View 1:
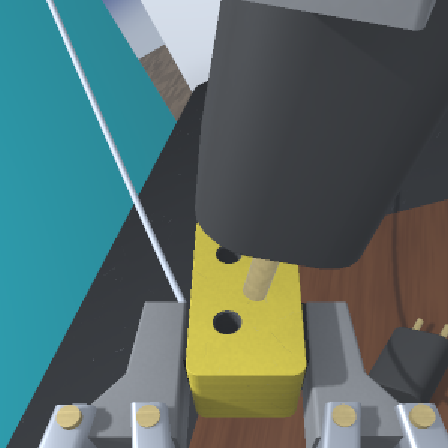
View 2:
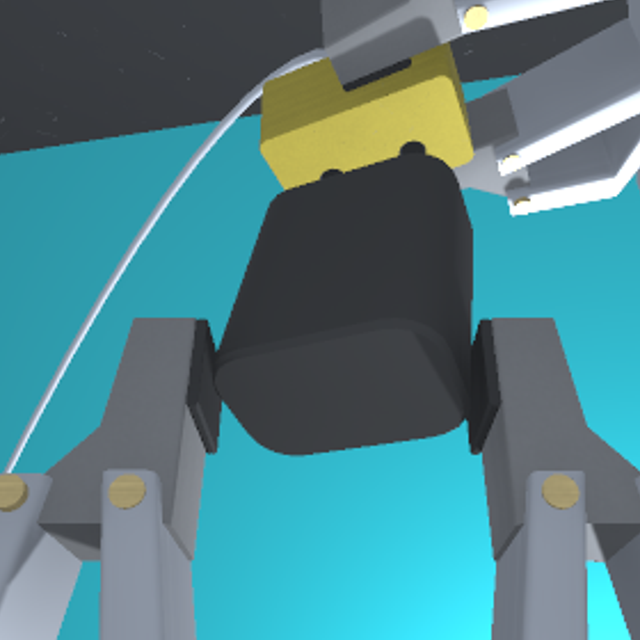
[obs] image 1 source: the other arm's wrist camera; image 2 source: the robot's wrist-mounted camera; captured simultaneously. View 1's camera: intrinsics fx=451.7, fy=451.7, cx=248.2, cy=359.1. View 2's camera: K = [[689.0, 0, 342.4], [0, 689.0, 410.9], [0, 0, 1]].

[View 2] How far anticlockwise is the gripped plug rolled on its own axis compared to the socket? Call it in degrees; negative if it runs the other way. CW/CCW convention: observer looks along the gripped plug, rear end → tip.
0

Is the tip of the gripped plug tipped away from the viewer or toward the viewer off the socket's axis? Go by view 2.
away

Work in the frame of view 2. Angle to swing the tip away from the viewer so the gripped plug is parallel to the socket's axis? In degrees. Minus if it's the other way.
-12

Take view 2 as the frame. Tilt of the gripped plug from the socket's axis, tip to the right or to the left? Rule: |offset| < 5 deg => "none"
right

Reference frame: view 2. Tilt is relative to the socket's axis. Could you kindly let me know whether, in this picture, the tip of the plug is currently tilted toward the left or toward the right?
The tip is tilted toward the right.

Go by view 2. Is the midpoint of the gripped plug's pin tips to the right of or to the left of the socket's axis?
right

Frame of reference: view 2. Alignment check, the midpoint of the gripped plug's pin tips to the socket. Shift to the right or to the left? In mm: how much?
1 mm left

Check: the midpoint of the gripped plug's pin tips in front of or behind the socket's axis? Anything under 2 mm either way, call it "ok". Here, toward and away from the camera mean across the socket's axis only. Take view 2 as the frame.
in front

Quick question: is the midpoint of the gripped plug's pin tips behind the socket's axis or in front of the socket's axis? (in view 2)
in front

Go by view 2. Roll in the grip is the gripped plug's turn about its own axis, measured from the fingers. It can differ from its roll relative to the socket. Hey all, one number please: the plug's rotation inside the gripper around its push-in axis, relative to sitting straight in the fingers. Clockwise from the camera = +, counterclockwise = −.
-22°

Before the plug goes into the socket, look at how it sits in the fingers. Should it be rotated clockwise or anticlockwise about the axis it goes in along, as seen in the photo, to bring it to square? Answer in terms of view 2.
It should be rotated clockwise.
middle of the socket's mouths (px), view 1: (228, 286)
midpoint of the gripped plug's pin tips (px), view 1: (252, 257)
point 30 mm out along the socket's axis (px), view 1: (221, 163)
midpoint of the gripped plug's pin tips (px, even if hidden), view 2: (377, 182)
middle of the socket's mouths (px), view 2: (372, 165)
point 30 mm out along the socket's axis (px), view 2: (378, 269)
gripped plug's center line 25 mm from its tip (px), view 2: (364, 256)
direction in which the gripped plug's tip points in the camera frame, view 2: [0.13, -0.76, 0.64]
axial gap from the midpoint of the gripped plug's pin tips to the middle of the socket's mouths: 12 mm
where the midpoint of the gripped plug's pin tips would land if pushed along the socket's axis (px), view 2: (374, 145)
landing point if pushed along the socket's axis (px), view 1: (251, 295)
